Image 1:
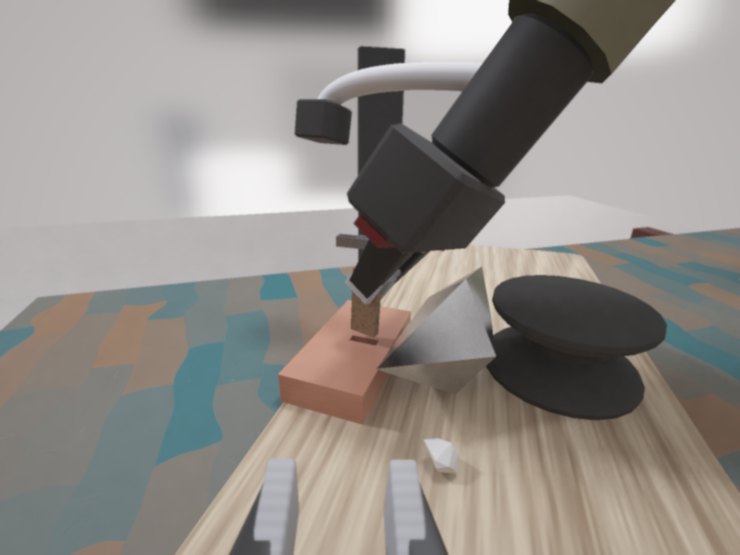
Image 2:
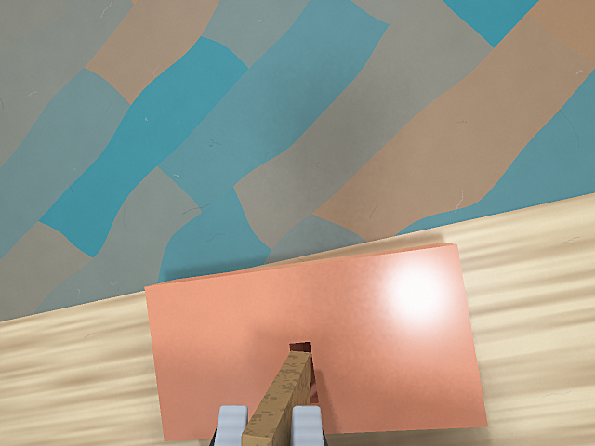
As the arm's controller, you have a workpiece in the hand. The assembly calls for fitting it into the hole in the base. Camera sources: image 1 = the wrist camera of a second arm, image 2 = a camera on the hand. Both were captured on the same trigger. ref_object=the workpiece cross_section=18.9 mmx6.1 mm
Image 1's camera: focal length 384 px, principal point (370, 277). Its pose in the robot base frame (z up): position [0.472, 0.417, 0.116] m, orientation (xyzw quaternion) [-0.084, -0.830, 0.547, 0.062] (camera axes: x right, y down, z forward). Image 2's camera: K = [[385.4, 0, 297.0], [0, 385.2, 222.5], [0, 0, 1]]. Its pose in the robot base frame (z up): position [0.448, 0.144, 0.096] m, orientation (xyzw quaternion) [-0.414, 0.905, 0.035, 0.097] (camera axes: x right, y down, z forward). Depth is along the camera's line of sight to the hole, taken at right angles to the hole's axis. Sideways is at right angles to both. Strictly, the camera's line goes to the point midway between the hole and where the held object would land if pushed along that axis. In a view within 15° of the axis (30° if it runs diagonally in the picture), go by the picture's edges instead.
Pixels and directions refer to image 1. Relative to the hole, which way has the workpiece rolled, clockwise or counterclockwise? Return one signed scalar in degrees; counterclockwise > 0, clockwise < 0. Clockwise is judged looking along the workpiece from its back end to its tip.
-10
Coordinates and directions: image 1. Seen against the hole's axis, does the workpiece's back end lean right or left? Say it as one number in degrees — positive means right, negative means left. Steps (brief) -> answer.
Tip at (364, 331)
20 mm back along its center line: (365, 305)
If it were straight, that would be at (364, 305)
The difference has a component of 1.3 px right
At about 1.49 px/mm, that's 1.3 / 1.49 = 0.9 mm
Its back end leans asin(0.9 / 20) = 3° that way, so its tip points left
Answer: +3
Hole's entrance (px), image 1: (364, 340)
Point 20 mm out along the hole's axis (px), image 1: (364, 315)
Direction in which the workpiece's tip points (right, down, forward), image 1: [-0.05, 0.91, 0.40]
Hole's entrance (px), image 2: (303, 373)
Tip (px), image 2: (300, 381)
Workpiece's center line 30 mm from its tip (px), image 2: (276, 436)
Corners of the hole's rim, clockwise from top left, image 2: (289, 343), (309, 341), (318, 402), (298, 404)
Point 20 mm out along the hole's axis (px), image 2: (290, 399)
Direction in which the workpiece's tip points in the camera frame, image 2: [0.19, -0.03, 0.98]
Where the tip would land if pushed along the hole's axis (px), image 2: (304, 373)
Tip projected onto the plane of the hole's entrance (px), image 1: (364, 340)
